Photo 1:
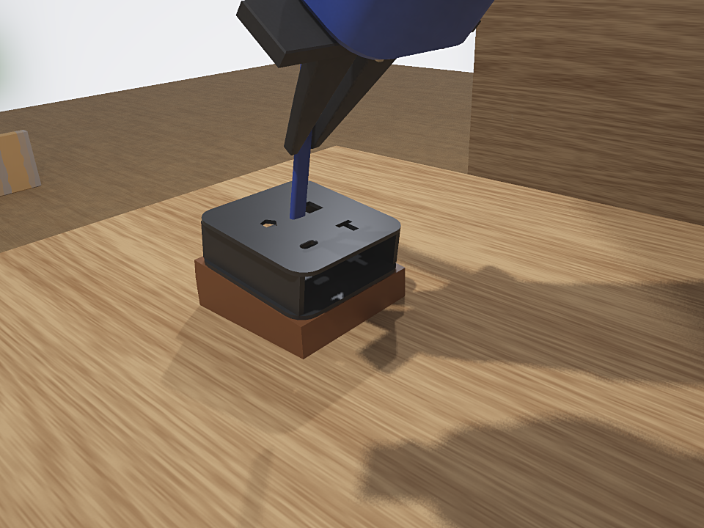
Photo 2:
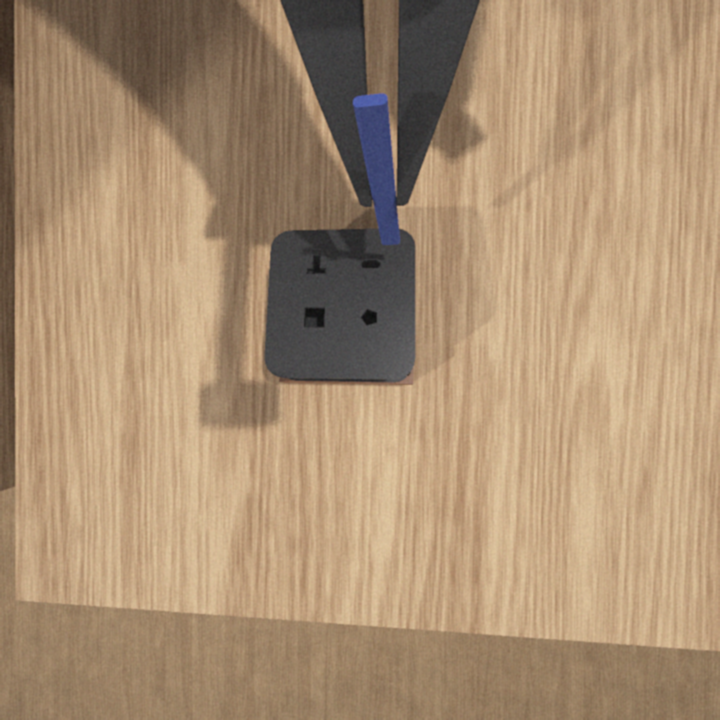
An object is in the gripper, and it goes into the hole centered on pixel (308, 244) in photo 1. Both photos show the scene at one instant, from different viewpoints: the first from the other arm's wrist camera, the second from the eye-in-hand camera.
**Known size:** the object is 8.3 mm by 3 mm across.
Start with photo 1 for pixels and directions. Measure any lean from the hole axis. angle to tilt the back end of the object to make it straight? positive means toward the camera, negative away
+3°
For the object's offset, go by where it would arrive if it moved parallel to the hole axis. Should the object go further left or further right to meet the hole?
right
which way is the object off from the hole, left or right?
left
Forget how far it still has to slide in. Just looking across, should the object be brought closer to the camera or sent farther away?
farther away
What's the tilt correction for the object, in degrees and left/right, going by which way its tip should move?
3° right
